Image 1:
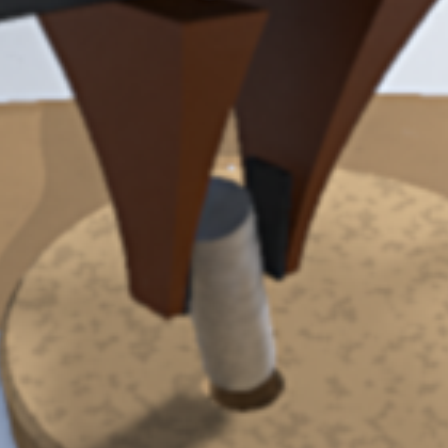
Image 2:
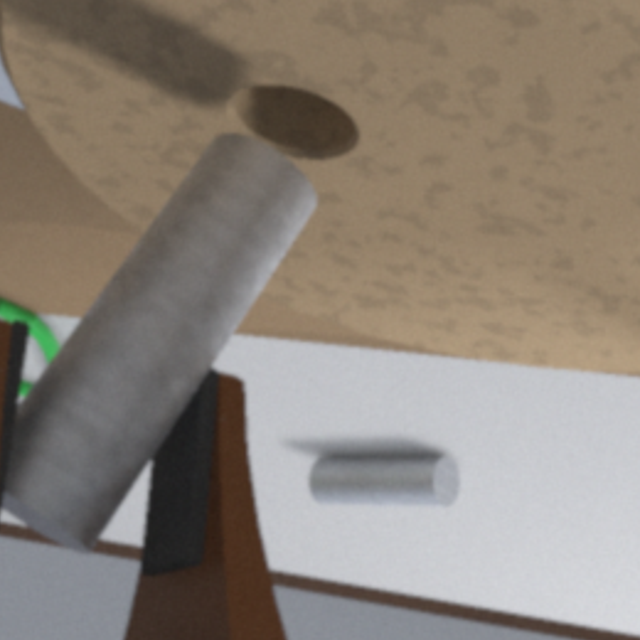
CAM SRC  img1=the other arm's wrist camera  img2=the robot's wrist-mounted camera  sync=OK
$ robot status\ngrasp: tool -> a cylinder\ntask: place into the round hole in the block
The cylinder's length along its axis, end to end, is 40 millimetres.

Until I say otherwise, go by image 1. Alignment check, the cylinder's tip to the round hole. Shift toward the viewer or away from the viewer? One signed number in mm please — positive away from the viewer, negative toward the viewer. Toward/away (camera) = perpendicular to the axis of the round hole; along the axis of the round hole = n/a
1

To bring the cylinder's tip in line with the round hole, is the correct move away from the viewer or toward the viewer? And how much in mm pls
1 mm away

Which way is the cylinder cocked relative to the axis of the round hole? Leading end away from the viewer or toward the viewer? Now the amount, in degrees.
16° away

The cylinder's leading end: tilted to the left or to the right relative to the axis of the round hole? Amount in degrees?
6° right

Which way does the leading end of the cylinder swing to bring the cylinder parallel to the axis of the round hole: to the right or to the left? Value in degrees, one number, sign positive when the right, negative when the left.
-6
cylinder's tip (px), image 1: (239, 359)
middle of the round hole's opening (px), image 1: (244, 384)
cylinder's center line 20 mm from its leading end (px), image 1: (224, 289)
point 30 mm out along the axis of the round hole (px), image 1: (243, 242)
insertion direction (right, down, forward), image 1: [-0.02, 0.68, 0.74]
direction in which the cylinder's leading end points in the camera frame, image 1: [0.08, 0.44, 0.90]
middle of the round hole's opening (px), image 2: (292, 123)
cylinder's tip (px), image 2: (263, 174)
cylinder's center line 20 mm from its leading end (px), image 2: (154, 333)
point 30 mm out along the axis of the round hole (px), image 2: (222, 393)
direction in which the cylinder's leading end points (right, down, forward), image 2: [0.46, -0.76, 0.46]
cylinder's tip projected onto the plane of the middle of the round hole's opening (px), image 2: (278, 118)
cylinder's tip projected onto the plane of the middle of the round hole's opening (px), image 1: (239, 389)
